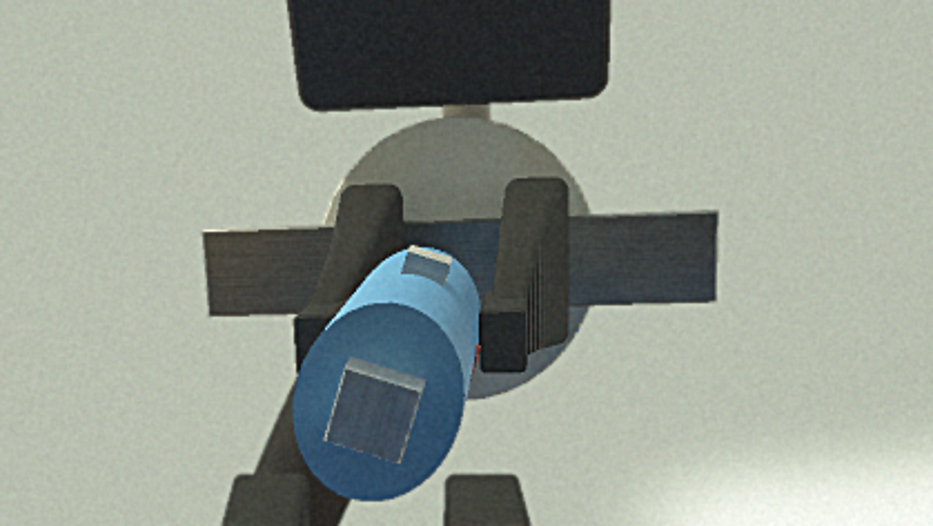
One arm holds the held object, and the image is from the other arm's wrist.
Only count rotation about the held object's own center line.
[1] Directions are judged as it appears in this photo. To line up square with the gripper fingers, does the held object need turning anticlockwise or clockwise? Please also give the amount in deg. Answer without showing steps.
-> 19° anticlockwise

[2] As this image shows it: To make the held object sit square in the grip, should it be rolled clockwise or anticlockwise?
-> anticlockwise
